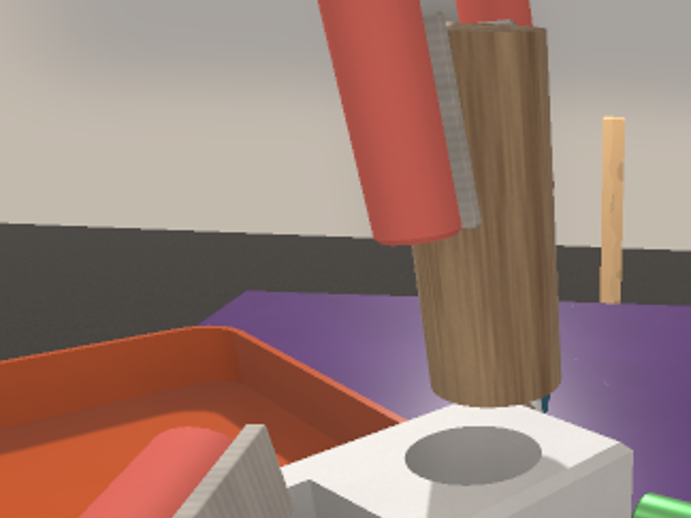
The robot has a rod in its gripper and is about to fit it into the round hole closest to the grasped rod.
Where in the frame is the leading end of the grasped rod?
(496, 379)
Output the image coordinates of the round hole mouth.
(474, 453)
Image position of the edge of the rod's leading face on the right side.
(561, 375)
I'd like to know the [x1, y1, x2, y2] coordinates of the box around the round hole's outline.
[404, 426, 541, 485]
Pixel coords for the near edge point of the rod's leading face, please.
(499, 407)
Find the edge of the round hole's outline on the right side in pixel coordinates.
(541, 450)
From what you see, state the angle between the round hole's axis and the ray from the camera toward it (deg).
64
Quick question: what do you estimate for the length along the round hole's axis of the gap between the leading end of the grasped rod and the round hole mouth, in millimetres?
11.1
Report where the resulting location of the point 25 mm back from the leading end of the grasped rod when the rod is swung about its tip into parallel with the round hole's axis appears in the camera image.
(489, 237)
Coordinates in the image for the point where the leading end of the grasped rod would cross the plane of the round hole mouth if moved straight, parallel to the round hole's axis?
(499, 435)
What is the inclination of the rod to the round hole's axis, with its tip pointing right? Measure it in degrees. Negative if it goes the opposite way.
2
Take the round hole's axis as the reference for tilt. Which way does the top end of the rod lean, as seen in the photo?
Left
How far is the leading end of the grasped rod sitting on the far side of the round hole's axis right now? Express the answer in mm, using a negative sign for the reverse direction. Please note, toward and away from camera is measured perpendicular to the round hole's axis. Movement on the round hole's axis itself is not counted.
7.3
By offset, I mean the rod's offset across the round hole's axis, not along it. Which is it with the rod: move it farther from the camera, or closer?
Move it closer to the camera, 7.3 mm.
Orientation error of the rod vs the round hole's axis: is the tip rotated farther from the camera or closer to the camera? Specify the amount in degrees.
3° farther
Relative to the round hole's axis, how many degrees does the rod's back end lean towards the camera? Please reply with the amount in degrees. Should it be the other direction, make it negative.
3
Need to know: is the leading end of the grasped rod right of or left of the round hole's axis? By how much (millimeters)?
4.7 mm right
